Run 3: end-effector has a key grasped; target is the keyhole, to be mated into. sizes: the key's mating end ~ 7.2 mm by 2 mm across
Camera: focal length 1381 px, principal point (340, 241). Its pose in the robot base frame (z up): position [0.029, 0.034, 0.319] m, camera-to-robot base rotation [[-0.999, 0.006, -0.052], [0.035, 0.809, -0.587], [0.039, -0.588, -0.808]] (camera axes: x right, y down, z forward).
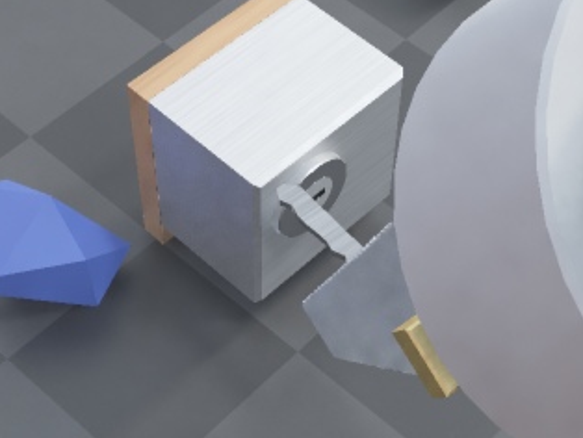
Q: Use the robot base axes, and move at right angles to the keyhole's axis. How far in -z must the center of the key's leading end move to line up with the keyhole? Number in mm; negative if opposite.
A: 15.6
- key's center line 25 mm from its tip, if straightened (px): (356, 248)
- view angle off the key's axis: 62 degrees
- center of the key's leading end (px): (280, 188)
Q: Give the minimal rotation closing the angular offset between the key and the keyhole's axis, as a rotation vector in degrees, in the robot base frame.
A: [0, 0, 6]
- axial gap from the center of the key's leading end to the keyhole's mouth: 0.3 mm
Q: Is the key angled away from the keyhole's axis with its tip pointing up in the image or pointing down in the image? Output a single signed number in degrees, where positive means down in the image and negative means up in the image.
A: -5
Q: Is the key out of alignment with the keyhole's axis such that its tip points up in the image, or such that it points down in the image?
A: up
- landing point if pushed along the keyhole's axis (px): (279, 188)
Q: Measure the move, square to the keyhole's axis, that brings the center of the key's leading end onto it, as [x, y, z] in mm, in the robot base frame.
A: [-8.9, -8.8, -15.6]
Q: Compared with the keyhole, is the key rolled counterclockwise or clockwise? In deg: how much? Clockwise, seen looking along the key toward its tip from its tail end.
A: Unclear from this view: probably between 21 degrees clockwise and 8 degrees counterclockwise. I'd look again from closer, or from another side.
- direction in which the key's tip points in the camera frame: [-0.65, -0.63, 0.42]
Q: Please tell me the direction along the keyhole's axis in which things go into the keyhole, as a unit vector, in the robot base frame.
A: [0.70, -0.71, 0.00]
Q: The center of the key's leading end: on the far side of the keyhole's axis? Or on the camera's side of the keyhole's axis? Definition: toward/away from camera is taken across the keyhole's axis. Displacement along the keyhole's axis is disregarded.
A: camera's side
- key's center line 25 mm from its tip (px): (347, 254)
